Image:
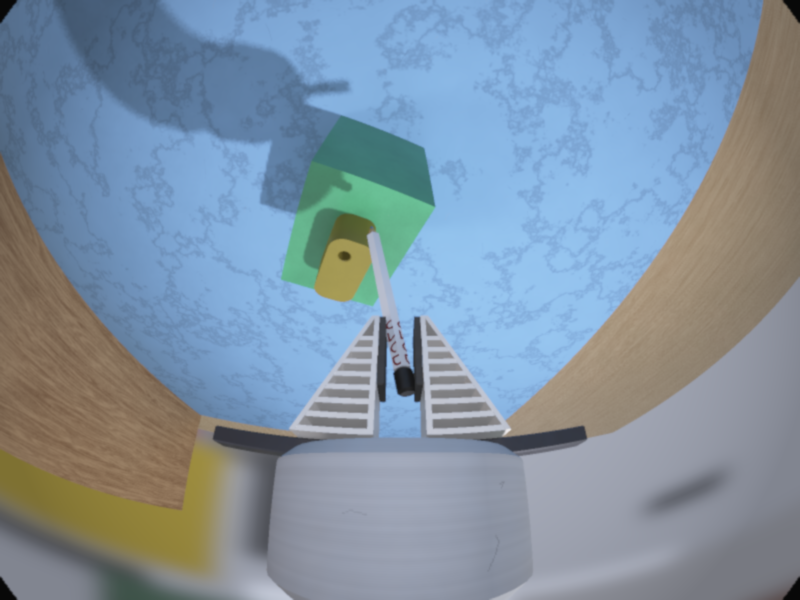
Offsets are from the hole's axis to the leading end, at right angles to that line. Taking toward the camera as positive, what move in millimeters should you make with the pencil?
-29.9 mm
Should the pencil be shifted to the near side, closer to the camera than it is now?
No
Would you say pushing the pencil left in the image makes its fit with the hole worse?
No
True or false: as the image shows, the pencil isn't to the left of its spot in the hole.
True
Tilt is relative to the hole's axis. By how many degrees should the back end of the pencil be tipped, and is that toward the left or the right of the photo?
10.9°, toward the left.
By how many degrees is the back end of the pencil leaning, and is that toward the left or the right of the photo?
10.9°, toward the right.
